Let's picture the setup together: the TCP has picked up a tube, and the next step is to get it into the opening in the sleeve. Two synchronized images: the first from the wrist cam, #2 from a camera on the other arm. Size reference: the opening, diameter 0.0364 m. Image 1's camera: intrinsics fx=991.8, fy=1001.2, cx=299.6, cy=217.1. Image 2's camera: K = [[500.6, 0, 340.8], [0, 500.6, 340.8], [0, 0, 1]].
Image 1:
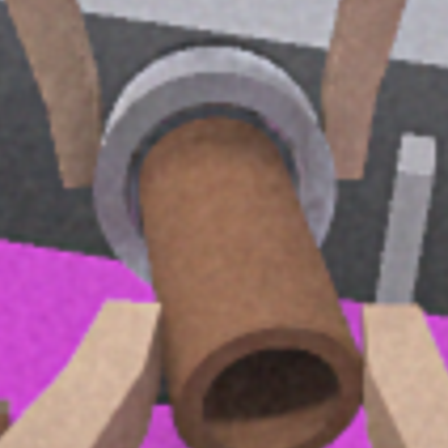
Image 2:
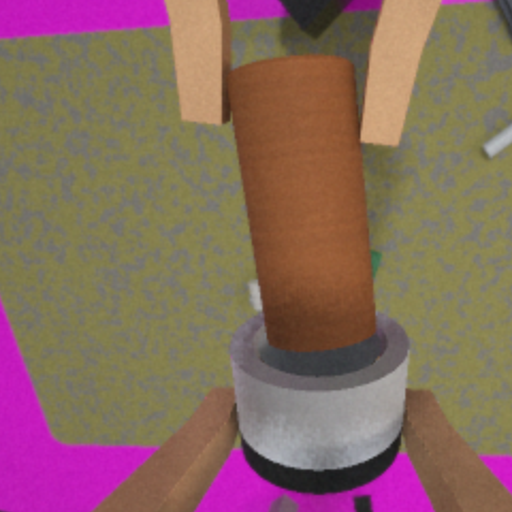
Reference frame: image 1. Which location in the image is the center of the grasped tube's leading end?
[213, 184]

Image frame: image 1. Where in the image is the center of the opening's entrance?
[216, 192]

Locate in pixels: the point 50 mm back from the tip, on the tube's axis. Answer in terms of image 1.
[253, 334]

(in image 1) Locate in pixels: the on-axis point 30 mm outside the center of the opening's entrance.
[220, 245]

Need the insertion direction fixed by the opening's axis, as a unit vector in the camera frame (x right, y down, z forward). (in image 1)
[-0.10, -0.35, 0.93]

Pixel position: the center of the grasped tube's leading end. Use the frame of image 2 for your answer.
[322, 332]

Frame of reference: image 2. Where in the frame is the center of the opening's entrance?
[320, 339]

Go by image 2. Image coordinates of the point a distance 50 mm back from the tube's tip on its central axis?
[299, 143]

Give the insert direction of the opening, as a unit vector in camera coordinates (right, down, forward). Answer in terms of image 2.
[-0.01, 0.87, 0.50]

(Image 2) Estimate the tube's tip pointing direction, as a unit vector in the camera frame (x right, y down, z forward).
[0.10, 0.94, 0.32]

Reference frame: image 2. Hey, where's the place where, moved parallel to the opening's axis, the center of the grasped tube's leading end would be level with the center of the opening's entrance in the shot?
[322, 344]

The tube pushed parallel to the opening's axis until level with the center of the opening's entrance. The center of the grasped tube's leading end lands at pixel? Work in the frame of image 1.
[212, 178]

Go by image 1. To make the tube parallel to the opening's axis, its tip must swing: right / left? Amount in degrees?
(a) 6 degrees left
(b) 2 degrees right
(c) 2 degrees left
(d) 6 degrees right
d

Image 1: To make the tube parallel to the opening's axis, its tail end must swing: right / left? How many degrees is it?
Left, 6 degrees

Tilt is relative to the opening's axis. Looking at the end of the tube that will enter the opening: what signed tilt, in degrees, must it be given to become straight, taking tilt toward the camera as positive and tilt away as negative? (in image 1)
-12°

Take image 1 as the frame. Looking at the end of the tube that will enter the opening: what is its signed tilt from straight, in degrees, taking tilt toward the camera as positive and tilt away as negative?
12°

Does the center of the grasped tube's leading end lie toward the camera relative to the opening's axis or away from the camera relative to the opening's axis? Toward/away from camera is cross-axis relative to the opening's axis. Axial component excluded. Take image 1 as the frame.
Toward

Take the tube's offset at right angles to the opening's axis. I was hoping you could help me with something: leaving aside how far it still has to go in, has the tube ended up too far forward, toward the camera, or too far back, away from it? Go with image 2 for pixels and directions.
forward
